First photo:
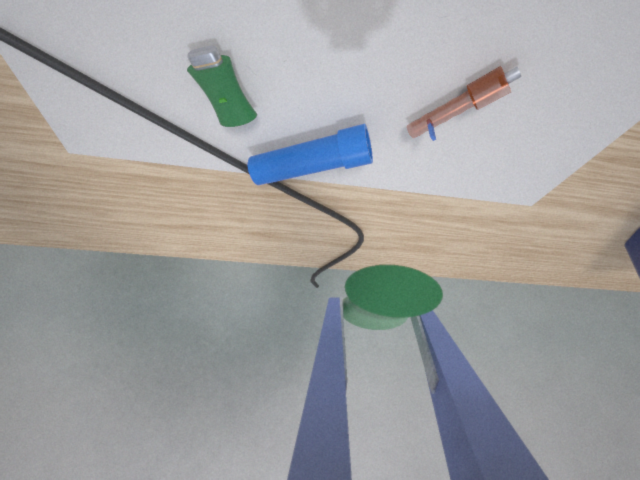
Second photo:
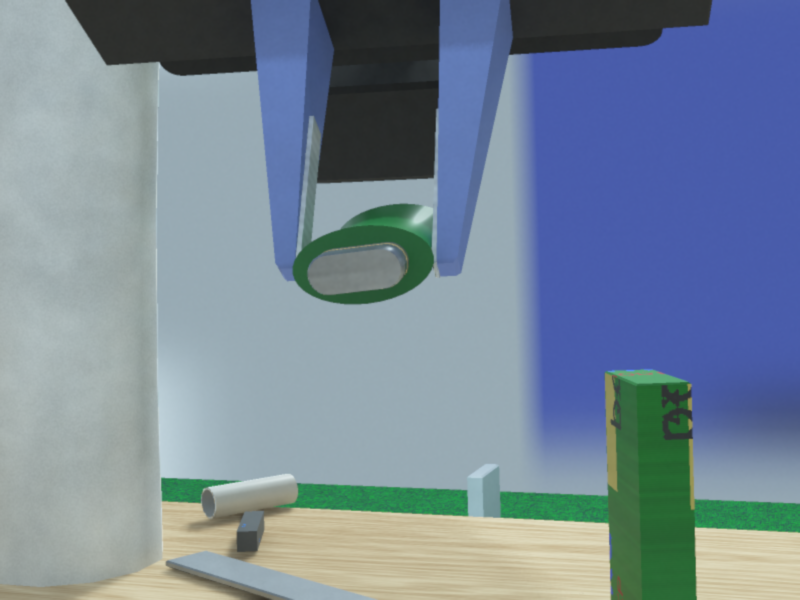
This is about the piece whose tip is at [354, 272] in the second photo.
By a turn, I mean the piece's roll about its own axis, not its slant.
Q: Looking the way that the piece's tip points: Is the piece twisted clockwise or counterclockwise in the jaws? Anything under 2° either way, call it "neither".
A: clockwise
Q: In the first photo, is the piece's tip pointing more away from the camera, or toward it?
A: away
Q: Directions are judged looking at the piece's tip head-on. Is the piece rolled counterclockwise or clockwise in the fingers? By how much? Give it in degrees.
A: counterclockwise, 5°
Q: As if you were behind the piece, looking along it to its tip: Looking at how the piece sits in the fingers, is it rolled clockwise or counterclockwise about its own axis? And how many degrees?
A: clockwise, 5°
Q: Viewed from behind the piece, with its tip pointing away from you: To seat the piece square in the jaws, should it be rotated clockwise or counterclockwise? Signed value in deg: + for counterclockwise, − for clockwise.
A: 5
